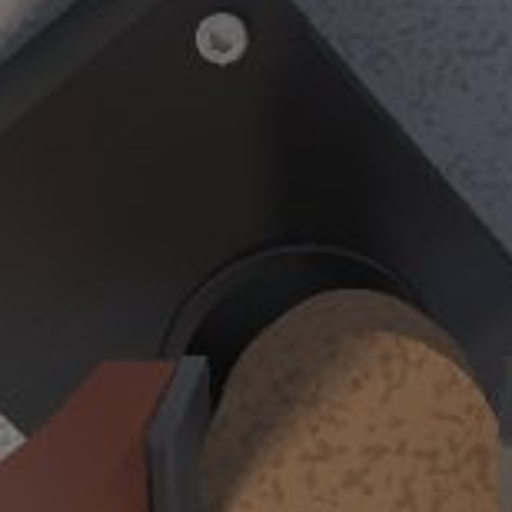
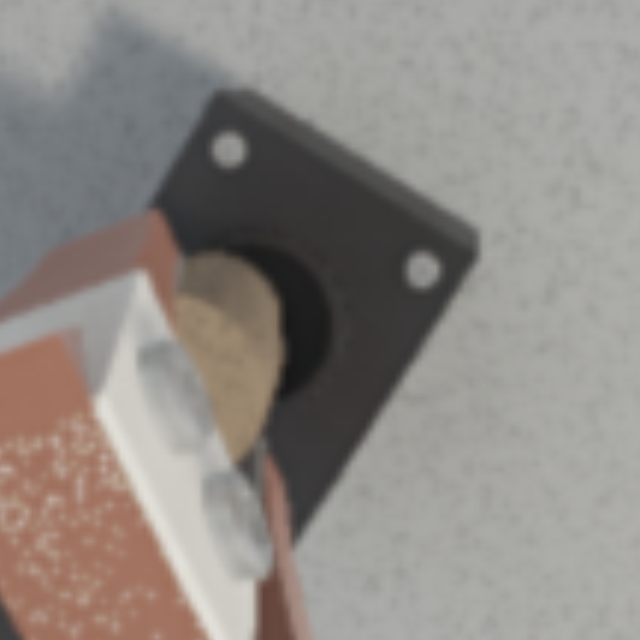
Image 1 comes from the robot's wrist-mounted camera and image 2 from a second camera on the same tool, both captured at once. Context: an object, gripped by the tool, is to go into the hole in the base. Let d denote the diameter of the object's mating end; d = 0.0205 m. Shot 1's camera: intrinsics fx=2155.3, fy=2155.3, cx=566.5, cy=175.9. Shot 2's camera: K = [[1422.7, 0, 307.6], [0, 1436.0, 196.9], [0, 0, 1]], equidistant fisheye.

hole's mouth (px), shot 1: (303, 384)
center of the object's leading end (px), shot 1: (352, 384)
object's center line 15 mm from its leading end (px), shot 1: (353, 438)
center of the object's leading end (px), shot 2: (215, 317)
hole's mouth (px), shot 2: (251, 324)
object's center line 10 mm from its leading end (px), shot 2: (197, 344)
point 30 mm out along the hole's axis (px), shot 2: (208, 373)
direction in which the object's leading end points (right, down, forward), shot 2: [0.15, -0.24, 0.96]
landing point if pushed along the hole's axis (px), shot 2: (225, 307)
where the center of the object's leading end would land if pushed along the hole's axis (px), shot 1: (340, 354)

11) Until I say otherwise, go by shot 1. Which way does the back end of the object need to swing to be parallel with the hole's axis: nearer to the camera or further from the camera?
further

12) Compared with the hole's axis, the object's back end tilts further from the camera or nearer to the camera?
nearer

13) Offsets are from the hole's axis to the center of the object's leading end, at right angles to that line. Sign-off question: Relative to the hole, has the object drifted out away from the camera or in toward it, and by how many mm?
In toward the camera, 1.3 mm

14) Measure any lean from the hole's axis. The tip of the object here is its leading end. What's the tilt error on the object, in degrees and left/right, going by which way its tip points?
6° right

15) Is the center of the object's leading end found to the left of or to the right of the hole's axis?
right
